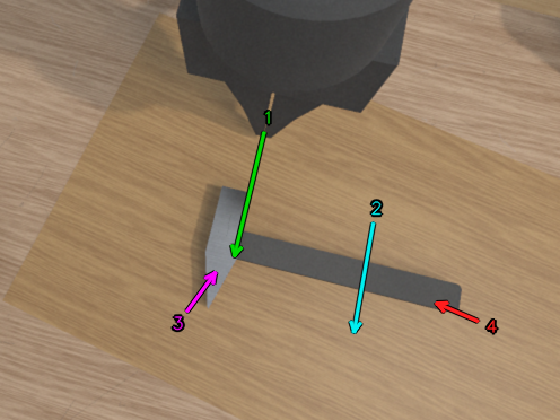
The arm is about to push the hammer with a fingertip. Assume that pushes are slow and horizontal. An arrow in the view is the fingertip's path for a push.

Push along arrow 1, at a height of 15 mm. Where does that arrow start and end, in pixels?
From (264, 132) to (234, 255)

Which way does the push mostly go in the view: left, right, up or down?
down

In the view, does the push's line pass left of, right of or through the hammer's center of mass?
Through it

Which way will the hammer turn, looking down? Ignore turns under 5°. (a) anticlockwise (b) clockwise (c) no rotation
c
